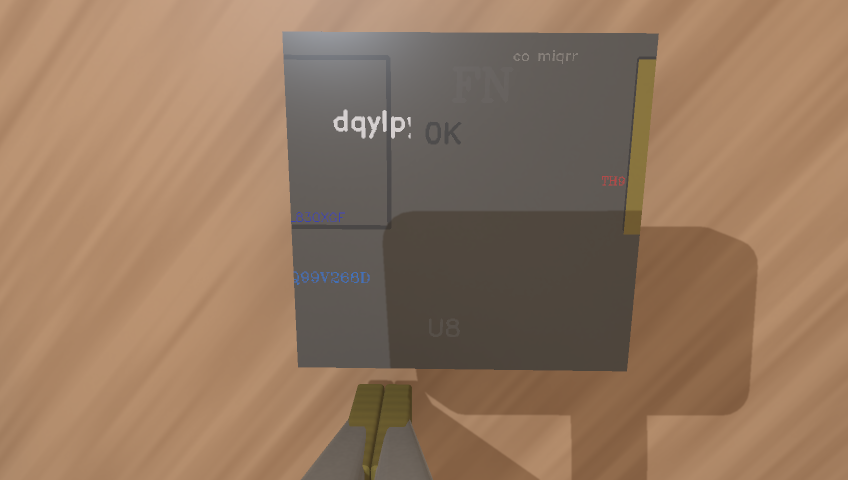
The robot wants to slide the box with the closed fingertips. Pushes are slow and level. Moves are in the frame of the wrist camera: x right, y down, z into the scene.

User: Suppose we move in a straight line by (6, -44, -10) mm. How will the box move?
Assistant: It slides, and turns clockwise by about 10° (seen from above).
